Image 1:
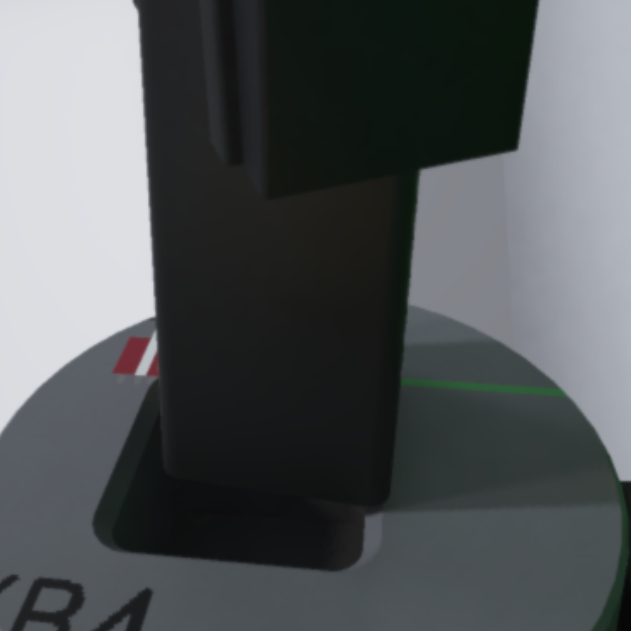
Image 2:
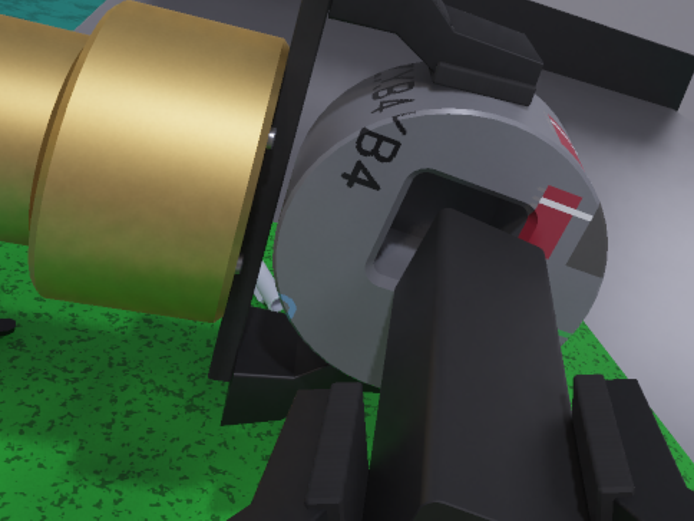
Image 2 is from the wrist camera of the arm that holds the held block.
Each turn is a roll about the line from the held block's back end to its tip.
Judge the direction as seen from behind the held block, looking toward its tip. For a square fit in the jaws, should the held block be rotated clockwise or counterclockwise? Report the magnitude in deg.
Counterclockwise, 28°

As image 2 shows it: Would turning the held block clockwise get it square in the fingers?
No

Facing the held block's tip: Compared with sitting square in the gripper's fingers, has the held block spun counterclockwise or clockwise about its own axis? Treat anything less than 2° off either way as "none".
Counterclockwise

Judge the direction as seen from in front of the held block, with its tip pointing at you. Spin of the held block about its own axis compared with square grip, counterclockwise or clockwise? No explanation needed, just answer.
Counterclockwise
